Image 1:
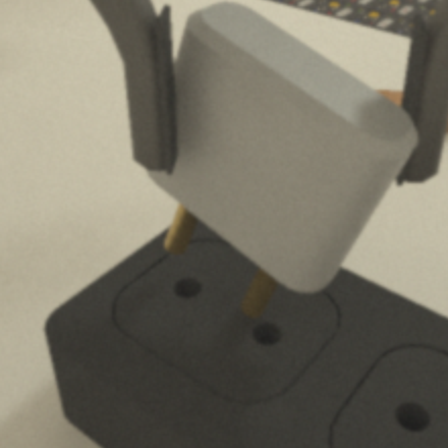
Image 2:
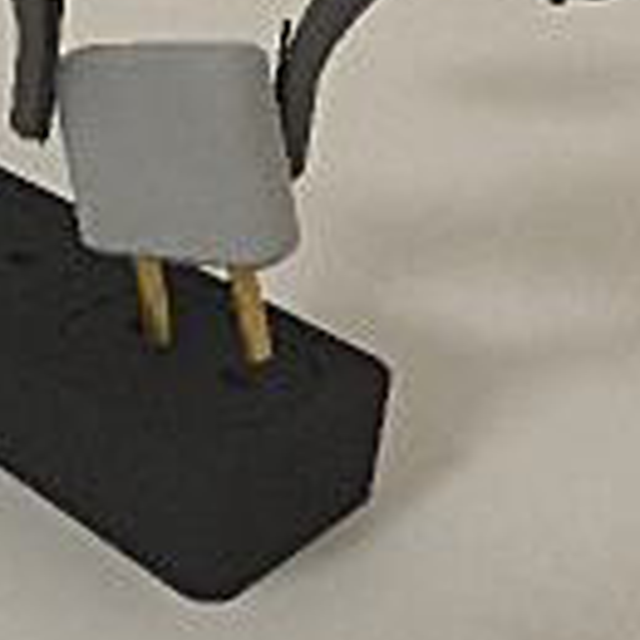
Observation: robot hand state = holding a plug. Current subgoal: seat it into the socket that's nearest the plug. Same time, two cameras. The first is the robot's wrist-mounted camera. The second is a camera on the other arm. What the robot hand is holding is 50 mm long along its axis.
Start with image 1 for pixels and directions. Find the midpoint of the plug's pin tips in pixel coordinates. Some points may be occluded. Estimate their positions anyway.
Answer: (212, 277)
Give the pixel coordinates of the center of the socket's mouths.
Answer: (226, 309)
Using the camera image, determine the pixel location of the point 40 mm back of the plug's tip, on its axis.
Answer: (282, 117)
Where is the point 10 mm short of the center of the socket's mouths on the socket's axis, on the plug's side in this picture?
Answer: (225, 269)
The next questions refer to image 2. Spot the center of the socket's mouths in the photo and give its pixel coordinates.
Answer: (189, 351)
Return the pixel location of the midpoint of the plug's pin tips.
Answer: (208, 349)
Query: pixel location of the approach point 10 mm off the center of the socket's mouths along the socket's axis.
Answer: (196, 298)
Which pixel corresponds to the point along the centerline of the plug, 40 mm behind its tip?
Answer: (162, 110)
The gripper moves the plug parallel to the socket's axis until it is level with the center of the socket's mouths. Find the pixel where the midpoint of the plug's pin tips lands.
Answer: (205, 369)
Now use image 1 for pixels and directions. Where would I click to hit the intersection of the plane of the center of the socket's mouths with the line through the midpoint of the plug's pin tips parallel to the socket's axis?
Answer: (213, 292)
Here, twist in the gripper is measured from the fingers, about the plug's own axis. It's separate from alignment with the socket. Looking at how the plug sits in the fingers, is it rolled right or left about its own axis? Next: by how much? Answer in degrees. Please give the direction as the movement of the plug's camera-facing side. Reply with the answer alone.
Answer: left, 32°
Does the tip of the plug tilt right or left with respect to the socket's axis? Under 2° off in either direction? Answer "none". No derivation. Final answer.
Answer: left
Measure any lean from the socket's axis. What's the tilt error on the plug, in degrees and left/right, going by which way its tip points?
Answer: 16° left
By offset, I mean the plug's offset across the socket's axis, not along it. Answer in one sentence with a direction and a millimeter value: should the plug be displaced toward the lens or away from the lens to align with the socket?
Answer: It should be displaced 4.8 mm toward the lens.
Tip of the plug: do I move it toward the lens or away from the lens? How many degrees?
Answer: Toward the lens, 9°
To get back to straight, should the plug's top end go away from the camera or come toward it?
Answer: Away
